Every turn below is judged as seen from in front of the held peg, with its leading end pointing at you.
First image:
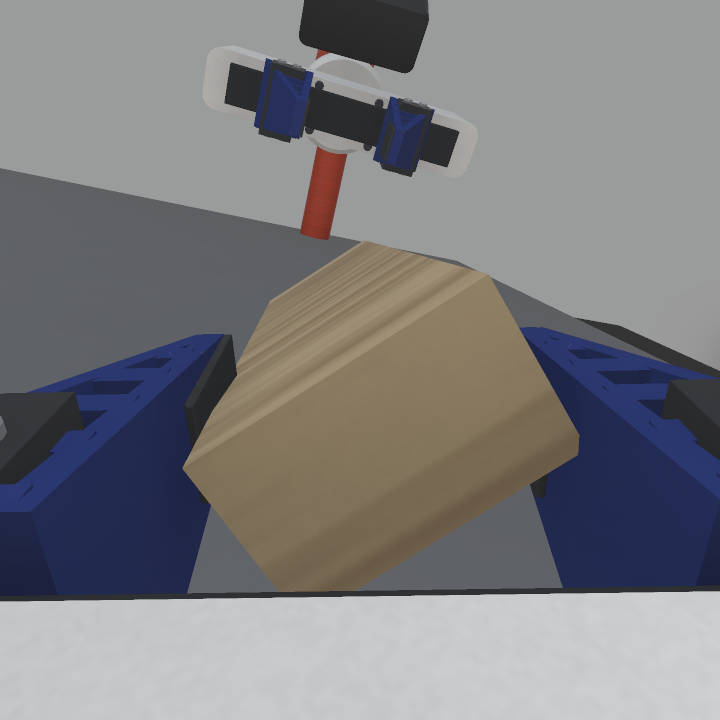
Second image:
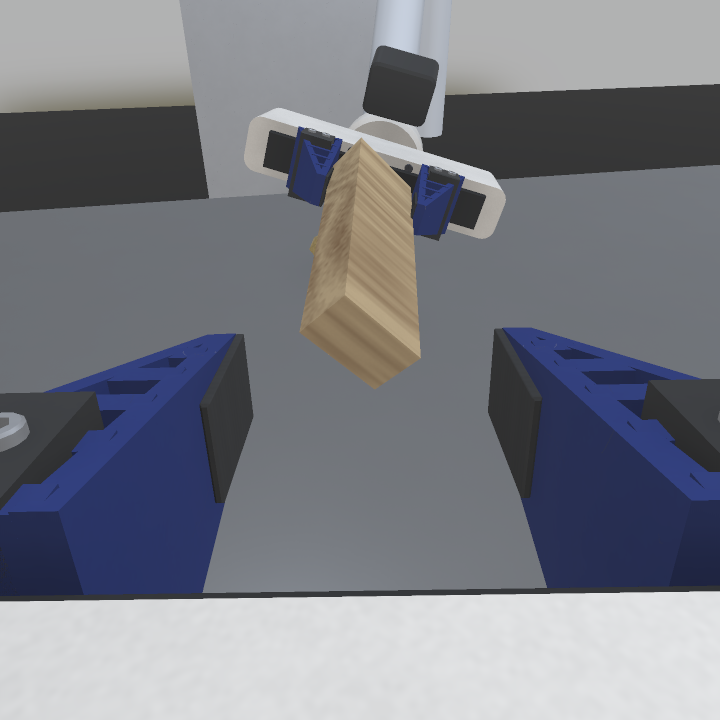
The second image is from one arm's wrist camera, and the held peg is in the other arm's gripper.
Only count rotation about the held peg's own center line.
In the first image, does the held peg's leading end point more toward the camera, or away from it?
Away
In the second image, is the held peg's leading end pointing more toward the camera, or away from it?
Toward
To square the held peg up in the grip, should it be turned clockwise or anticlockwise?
Anticlockwise
